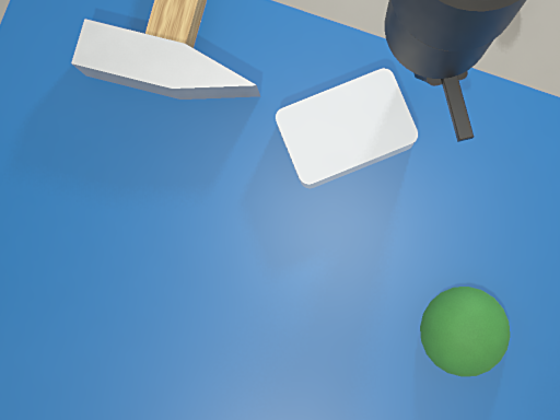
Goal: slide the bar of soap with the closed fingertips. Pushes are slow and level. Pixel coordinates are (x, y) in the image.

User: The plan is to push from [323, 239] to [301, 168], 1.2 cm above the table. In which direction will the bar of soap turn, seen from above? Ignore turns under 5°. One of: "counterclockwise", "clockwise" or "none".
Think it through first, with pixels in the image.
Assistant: In the image, it goes mostly up.
The center of mass is at [346, 129].
The push's line passes left of the center of mass.
Pushing up, left of the center of mass, turns it clockwise.
Answer: clockwise
